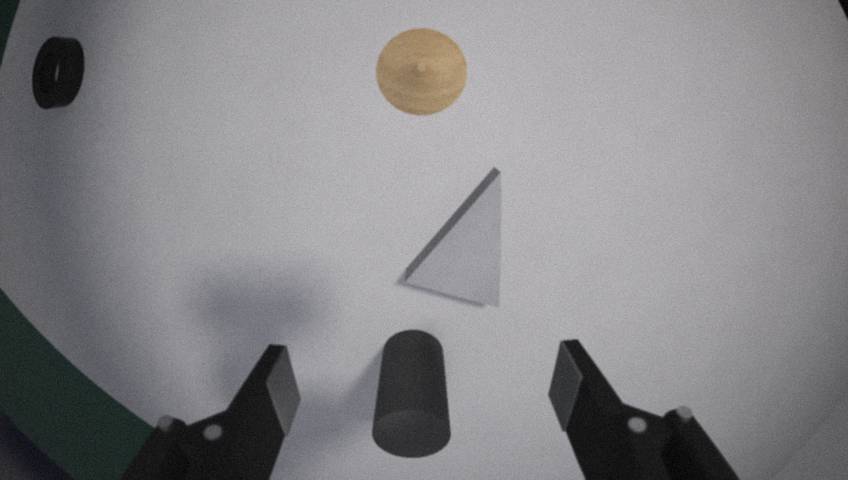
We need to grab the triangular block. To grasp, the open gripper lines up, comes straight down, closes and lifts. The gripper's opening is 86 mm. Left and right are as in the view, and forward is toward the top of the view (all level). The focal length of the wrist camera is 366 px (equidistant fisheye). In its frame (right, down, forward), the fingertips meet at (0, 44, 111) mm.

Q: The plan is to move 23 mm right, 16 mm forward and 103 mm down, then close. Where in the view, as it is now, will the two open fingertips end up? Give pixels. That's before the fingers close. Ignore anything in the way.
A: (386, 228) and (537, 226)

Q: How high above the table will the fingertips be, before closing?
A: 11 mm

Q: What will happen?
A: It's held firmly, and lifts cleanly.
